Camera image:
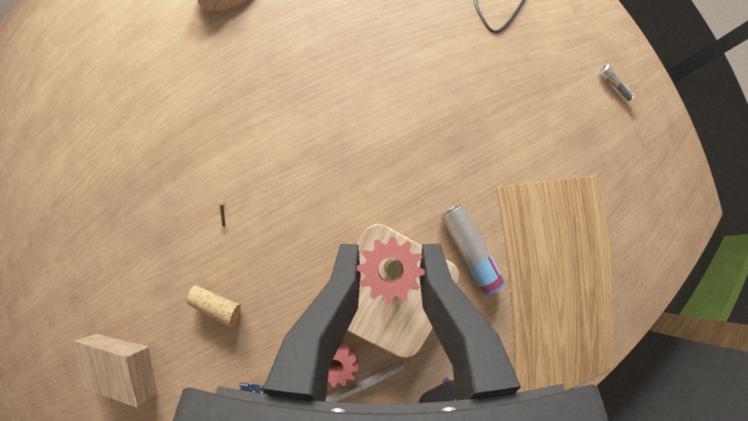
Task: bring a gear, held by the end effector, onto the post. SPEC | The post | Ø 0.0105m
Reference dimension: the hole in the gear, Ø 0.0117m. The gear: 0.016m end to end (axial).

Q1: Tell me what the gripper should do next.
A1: Swing the gear's back end 4.9 degrees right and 2.3 degrees down in the image, pivoting on its leading end. Shift the gear 5.2 mm right and 1.8 mm down in the image. Then slide it straight on.
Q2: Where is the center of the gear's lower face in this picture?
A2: [390, 268]
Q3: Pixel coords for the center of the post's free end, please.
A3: [396, 269]
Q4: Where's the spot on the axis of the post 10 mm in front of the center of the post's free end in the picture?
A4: [398, 271]
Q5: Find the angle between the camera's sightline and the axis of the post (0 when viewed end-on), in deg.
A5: 8.6 degrees
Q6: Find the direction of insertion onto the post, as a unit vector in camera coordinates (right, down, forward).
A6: [-0.05, 0.11, 0.99]
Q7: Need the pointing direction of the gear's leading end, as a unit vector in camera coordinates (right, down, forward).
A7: [0.03, 0.15, 0.99]
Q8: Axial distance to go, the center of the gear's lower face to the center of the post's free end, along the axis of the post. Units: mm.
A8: Unclear when looking along the axis: probably 4 to 23 mm. A side view would help.
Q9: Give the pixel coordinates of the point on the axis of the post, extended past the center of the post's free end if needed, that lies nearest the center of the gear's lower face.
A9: [400, 272]
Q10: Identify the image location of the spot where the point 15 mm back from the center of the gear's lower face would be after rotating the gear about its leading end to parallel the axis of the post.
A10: [393, 271]
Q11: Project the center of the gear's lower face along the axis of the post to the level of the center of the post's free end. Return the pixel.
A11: [387, 266]
